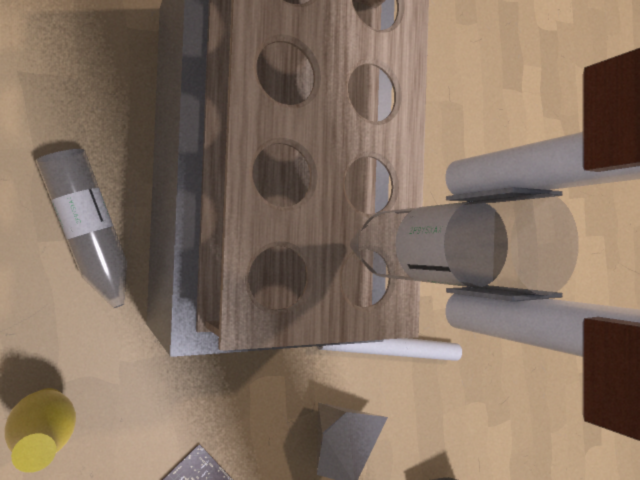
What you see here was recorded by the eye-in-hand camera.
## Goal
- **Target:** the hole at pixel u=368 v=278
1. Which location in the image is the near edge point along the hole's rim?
(343, 277)
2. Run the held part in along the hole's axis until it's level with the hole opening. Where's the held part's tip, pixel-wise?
(349, 244)
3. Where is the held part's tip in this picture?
(356, 244)
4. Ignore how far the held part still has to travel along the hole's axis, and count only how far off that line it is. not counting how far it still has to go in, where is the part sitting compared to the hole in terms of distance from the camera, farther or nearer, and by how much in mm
nearer, 10.9 mm
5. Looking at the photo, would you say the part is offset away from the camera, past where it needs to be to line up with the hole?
No
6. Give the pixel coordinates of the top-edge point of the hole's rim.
(370, 249)
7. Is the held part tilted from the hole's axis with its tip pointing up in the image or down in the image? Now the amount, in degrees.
0°
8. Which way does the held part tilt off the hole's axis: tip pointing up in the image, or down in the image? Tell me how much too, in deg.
0°
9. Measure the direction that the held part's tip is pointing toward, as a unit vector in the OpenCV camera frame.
[-0.46, 0.00, 0.89]
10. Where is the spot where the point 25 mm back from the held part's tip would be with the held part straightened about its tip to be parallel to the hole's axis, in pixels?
(391, 244)
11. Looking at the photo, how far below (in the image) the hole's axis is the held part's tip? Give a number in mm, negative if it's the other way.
-14.4
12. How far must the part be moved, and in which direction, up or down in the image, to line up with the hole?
14.4 mm down
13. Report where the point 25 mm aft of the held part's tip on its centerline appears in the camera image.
(391, 244)
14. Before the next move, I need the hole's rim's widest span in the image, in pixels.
58
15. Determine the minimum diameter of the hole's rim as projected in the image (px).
49
